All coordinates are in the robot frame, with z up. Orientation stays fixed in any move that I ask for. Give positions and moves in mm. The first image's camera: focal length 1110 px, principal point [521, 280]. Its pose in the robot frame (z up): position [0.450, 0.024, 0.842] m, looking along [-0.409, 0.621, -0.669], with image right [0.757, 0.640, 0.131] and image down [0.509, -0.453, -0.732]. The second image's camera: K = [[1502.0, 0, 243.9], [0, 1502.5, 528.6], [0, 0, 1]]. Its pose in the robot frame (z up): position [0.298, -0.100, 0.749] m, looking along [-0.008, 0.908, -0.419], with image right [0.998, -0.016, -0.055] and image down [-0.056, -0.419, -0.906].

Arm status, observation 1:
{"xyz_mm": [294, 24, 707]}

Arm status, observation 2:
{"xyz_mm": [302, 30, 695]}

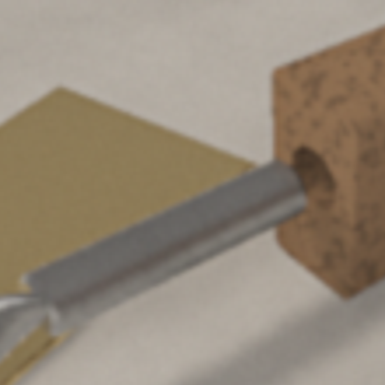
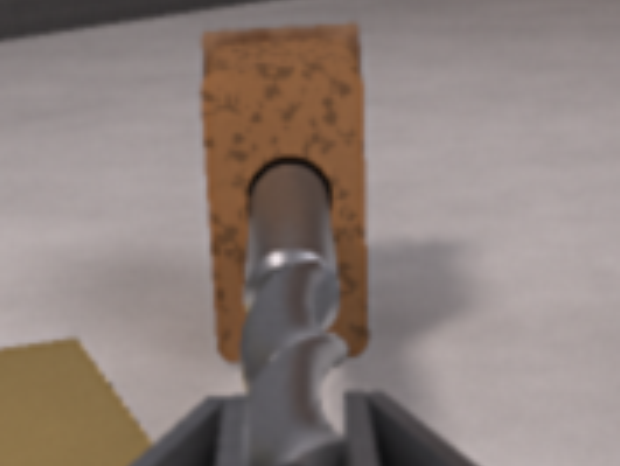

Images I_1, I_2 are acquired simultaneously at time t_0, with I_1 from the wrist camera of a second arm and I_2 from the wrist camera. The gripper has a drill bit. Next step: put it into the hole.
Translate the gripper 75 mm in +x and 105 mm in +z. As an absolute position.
[377, 30, 800]
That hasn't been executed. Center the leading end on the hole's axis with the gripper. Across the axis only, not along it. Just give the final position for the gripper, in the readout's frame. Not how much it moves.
[302, 30, 694]
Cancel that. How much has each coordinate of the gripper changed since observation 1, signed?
[8, 6, -12]
